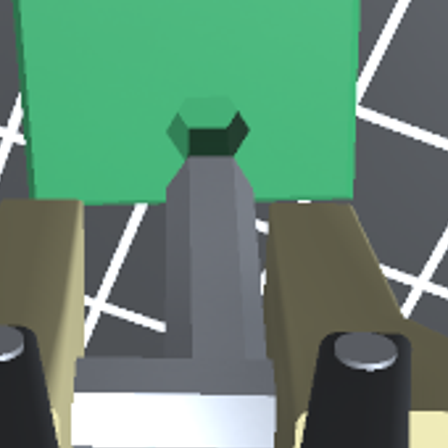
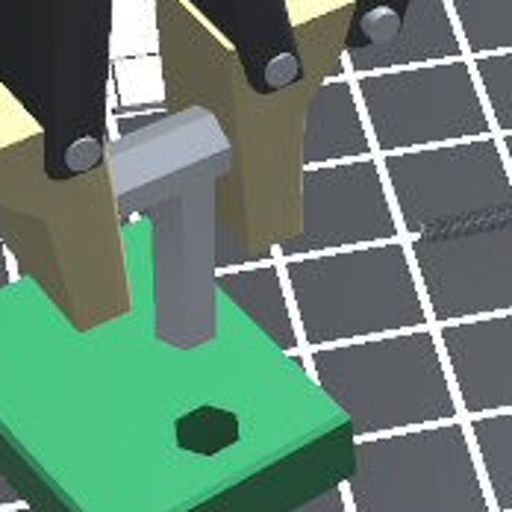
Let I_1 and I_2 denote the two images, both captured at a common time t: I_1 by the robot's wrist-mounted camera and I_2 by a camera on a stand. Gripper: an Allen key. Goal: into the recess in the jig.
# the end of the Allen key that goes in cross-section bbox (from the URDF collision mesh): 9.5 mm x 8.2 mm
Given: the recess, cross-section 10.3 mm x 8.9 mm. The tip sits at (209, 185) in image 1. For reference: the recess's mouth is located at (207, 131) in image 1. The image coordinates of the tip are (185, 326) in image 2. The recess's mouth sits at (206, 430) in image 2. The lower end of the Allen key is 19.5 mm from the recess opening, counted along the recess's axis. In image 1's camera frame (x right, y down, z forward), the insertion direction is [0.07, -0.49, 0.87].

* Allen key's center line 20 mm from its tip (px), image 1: (213, 298)
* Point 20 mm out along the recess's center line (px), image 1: (209, 203)
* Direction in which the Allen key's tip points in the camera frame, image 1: [0.05, -0.61, 0.79]
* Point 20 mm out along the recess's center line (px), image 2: (192, 332)
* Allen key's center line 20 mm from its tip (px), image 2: (183, 233)
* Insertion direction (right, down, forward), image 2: [-0.05, 0.66, 0.75]
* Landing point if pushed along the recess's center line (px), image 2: (199, 422)
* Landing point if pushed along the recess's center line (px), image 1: (208, 115)
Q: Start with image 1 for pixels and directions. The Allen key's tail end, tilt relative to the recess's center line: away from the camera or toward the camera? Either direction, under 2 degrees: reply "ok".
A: Away
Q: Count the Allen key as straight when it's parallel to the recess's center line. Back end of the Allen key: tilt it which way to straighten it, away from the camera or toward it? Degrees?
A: Toward the camera, 8°
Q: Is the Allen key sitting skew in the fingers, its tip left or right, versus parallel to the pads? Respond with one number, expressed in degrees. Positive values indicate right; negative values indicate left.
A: 0
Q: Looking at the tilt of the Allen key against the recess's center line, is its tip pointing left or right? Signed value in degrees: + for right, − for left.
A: -1
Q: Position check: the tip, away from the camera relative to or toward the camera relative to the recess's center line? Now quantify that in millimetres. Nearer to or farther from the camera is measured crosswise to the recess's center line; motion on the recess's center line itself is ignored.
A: Toward, 2 mm
